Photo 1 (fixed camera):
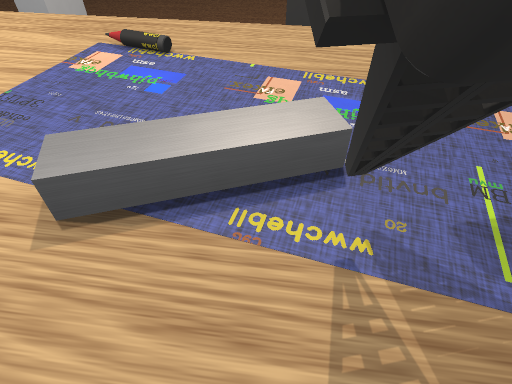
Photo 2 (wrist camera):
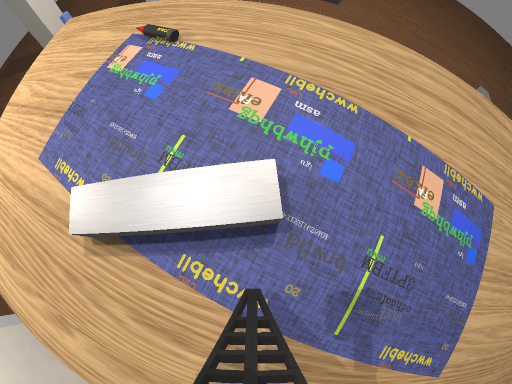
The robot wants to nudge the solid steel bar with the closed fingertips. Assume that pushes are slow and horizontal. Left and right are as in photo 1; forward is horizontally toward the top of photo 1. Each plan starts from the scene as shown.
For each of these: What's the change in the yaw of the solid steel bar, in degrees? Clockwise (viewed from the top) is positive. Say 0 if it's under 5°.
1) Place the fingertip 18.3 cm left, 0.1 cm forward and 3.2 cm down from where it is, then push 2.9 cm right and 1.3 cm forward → 0
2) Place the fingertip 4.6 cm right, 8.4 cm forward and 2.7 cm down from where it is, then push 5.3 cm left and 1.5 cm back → 0
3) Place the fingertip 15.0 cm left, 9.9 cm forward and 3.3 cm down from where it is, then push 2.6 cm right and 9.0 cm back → -35
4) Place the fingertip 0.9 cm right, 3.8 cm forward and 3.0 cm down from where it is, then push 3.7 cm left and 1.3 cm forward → -7
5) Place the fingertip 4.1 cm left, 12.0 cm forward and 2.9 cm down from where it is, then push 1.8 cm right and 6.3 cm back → 24
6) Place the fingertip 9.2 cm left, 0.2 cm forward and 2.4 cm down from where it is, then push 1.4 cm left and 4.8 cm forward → 20
